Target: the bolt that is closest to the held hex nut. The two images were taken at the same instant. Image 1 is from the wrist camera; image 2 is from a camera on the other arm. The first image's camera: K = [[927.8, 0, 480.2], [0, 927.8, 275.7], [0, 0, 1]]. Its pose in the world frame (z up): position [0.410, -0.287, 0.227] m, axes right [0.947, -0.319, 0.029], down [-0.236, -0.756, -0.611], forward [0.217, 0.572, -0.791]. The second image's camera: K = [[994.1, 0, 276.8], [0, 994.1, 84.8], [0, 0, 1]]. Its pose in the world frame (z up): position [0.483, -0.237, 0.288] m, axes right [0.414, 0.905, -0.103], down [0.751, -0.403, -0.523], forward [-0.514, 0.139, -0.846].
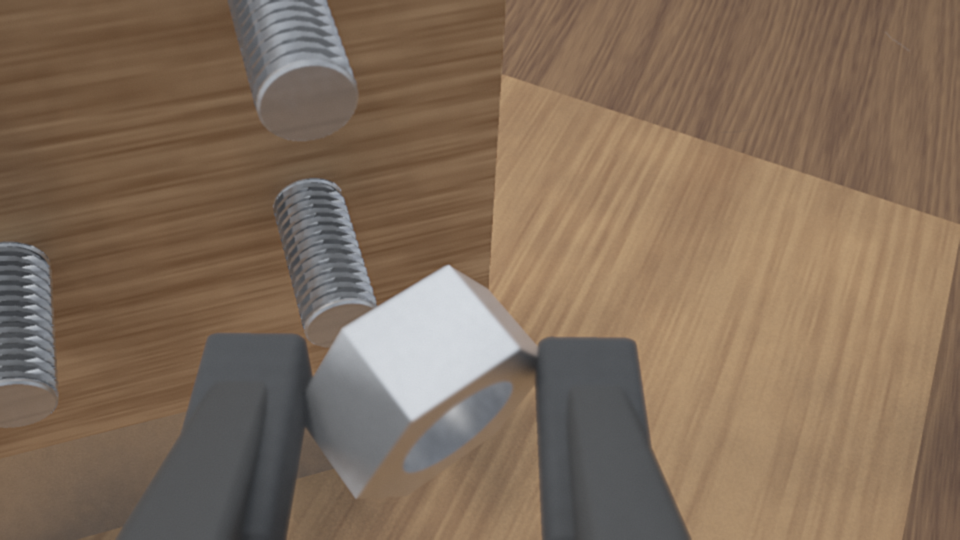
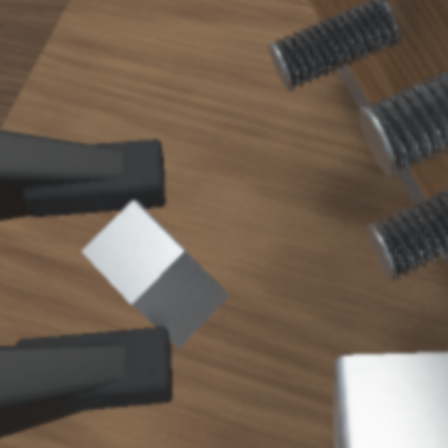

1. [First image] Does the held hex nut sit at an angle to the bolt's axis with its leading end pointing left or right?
Left

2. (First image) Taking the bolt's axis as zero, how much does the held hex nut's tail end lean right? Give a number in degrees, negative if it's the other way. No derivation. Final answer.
19

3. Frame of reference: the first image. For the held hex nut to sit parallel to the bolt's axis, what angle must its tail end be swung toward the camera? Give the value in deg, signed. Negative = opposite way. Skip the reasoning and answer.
10

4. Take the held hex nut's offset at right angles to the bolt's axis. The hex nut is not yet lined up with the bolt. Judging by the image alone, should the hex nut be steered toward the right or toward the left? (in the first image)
Toward the left

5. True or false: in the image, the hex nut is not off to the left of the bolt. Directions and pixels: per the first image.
True

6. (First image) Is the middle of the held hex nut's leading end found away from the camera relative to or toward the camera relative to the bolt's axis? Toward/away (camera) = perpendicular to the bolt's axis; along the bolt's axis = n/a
Away

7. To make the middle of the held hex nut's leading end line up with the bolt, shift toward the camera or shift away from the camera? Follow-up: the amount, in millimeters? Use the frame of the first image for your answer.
Toward, 2 mm

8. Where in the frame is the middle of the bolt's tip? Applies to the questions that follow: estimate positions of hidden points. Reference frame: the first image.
[309, 104]

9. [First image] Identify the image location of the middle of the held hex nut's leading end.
[393, 345]

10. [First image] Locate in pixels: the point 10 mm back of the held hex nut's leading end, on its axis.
[457, 426]

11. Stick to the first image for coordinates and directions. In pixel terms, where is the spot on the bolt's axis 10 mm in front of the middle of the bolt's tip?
[328, 165]

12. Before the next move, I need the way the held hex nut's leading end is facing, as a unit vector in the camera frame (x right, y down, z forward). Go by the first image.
[-0.61, -0.71, 0.36]

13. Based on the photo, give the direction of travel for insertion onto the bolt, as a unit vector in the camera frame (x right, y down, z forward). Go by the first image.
[-0.31, -0.76, 0.57]

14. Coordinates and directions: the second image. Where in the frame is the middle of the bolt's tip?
[375, 143]

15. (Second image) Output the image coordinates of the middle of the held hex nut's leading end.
[179, 245]

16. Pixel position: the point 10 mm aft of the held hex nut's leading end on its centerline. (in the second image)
[130, 295]

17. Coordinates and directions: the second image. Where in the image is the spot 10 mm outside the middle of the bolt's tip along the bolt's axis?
[315, 170]

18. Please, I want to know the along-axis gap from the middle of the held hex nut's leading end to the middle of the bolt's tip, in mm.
33 mm

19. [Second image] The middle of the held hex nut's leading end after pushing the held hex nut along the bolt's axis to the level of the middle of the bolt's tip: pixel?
[378, 155]

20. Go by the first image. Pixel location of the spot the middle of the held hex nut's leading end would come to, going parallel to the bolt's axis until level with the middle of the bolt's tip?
[321, 116]

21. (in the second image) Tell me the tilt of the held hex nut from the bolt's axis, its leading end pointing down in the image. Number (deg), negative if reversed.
-21

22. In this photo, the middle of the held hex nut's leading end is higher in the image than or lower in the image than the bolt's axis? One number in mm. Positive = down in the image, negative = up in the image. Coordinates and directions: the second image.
2

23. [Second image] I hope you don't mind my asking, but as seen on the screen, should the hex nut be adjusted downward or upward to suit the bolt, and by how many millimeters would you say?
Upward, 2 mm
